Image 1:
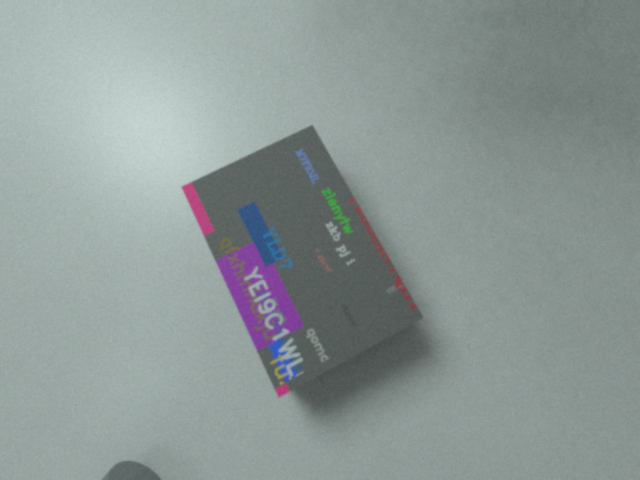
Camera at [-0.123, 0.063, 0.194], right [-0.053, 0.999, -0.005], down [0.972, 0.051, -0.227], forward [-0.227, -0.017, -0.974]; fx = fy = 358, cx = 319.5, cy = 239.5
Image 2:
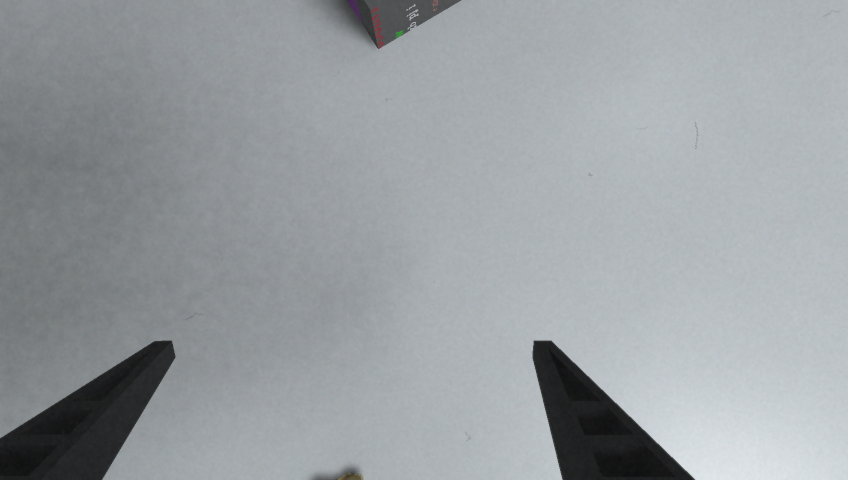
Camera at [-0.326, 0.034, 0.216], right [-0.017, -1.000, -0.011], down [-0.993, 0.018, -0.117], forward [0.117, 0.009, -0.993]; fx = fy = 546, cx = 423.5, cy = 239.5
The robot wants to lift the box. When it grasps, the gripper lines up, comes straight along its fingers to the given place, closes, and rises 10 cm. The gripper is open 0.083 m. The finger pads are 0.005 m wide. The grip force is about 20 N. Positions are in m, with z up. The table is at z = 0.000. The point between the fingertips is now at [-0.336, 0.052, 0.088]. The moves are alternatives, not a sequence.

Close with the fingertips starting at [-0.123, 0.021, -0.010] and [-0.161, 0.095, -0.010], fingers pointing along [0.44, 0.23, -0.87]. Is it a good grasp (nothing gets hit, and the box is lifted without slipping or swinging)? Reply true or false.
false

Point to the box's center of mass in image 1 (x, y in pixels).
[299, 255]

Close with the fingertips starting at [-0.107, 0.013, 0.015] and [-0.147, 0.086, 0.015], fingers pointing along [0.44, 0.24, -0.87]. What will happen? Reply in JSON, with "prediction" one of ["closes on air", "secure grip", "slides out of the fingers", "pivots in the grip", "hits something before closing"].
{"prediction": "hits something before closing"}

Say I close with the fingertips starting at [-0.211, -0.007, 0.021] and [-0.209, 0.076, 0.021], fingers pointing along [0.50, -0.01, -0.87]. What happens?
It slips out as the fingers close.

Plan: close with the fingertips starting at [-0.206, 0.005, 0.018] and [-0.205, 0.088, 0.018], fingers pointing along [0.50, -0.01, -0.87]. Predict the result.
It slips out as the fingers close.

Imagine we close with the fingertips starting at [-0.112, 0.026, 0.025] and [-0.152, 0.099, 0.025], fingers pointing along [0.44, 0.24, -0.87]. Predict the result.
It's held firmly, and lifts cleanly.

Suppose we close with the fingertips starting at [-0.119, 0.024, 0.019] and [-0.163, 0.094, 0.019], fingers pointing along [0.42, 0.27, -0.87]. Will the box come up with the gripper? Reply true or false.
true

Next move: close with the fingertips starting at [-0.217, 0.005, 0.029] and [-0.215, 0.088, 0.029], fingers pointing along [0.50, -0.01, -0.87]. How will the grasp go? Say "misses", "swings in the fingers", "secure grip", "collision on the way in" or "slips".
slips

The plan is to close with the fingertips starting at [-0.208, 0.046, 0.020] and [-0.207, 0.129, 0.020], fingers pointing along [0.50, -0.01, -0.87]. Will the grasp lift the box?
No

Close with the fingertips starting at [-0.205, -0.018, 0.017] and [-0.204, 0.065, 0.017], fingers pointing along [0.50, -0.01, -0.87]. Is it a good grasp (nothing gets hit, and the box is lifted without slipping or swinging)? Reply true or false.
false
